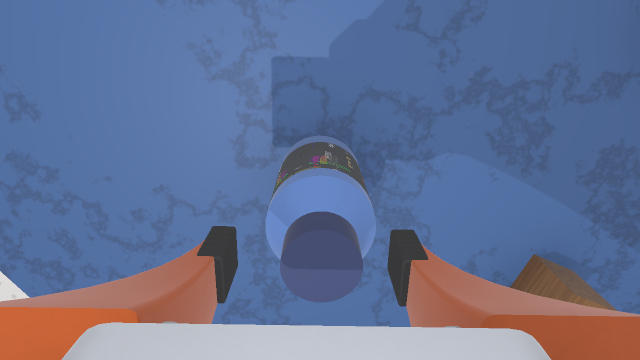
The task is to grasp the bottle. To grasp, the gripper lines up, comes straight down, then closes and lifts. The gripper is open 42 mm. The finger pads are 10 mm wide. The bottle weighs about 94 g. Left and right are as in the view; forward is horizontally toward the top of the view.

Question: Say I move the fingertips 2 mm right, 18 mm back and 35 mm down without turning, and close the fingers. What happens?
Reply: It's held firmly, and lifts cleanly.

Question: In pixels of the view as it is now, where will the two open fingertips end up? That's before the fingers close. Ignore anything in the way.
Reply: (264, 243) and (376, 245)

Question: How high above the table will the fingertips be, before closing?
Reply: 83 mm

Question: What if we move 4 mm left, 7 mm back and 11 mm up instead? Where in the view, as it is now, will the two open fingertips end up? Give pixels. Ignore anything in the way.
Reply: (213, 293) and (376, 296)

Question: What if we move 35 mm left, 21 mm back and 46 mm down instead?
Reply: (175, 236) and (279, 238)

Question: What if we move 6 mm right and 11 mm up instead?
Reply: (252, 268) and (419, 270)

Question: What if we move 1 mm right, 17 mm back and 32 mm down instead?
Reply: (260, 243) and (374, 245)

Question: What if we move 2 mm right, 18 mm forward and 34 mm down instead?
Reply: (260, 152) and (381, 155)

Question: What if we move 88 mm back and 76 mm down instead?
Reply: (276, 324) and (355, 325)

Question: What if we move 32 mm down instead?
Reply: (254, 202) and (373, 205)
